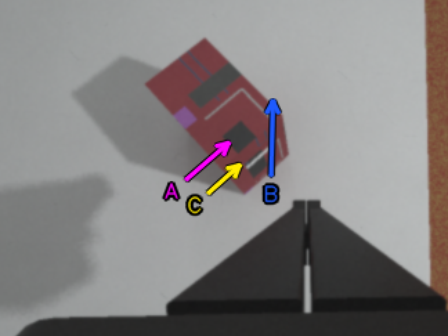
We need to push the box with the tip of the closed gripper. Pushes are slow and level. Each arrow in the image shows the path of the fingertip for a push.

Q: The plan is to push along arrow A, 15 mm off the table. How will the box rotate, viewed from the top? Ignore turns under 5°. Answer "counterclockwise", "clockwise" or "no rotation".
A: no rotation
